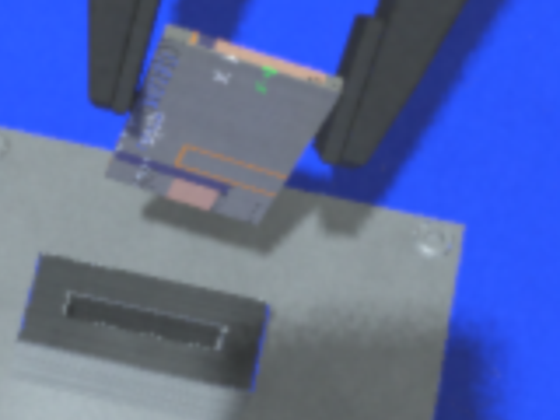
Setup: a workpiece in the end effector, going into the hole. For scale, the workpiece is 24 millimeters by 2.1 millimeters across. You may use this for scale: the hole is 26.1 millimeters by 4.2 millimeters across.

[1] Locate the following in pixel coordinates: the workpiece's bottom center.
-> (181, 196)
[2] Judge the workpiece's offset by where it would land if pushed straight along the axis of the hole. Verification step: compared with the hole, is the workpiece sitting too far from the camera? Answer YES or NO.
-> YES
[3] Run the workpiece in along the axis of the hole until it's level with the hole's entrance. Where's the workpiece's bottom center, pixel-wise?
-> (153, 284)
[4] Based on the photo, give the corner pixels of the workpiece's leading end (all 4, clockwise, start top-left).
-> (107, 166), (259, 214), (256, 226), (103, 178)
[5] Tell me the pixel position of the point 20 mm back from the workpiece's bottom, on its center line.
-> (224, 114)
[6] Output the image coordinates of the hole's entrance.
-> (144, 320)
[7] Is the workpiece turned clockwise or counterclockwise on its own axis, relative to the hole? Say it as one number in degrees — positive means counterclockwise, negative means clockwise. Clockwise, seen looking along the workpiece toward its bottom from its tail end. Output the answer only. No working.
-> -2.0
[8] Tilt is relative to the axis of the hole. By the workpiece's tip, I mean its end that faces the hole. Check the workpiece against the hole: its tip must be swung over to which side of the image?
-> Right
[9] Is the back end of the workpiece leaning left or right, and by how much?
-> Right, 6.0°
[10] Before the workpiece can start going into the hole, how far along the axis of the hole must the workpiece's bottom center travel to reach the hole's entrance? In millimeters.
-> 25 mm
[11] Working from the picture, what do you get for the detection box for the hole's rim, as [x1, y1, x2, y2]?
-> [64, 292, 224, 349]
